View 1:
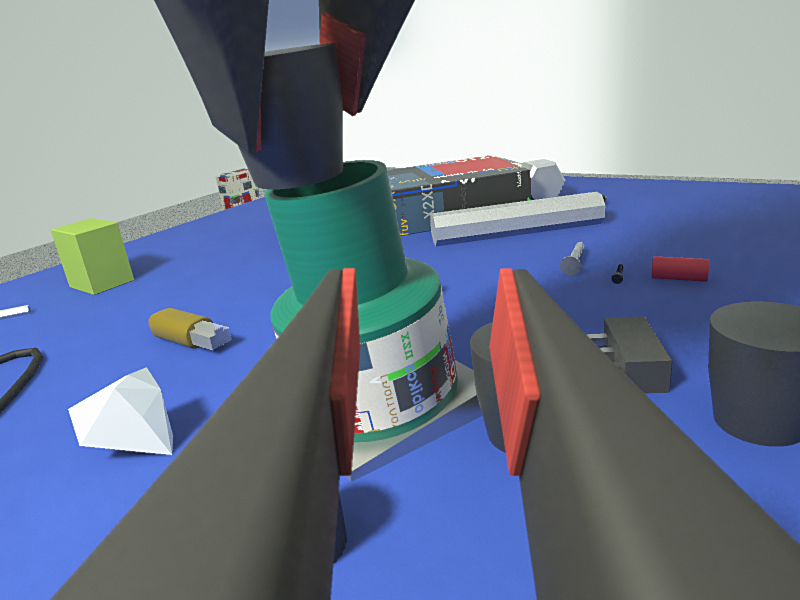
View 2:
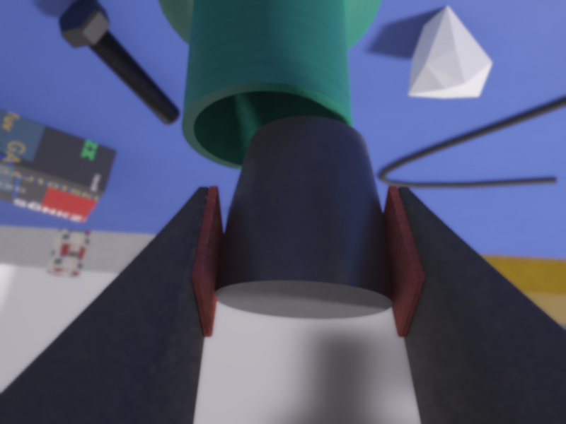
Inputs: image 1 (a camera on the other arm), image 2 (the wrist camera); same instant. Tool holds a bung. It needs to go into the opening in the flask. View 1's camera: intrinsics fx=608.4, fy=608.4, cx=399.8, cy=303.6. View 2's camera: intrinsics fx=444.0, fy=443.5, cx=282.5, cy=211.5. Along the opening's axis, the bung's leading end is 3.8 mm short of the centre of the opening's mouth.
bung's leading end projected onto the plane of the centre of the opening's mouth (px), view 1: (302, 188)
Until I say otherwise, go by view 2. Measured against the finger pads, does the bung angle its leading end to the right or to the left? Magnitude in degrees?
right, 3°
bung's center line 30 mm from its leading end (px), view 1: (277, 70)
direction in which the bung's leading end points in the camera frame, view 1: [0.13, 0.89, 0.43]
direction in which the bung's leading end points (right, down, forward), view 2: [0.06, -0.92, 0.40]
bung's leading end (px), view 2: (307, 150)
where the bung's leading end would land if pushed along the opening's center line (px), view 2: (307, 136)
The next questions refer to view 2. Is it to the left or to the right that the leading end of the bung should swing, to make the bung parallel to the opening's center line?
left
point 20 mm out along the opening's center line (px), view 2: (266, 217)
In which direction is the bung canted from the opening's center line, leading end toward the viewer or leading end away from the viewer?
away
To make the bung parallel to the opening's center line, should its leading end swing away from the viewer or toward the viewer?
toward
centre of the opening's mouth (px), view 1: (325, 178)
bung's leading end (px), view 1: (299, 176)
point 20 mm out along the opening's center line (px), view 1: (308, 113)
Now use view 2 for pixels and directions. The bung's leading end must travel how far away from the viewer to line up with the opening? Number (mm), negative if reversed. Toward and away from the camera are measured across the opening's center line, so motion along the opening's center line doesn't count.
0
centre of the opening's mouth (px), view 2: (267, 135)
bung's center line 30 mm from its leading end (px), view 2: (302, 279)
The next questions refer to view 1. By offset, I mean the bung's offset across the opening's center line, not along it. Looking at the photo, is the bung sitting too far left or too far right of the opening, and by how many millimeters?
Too far left, 8 mm
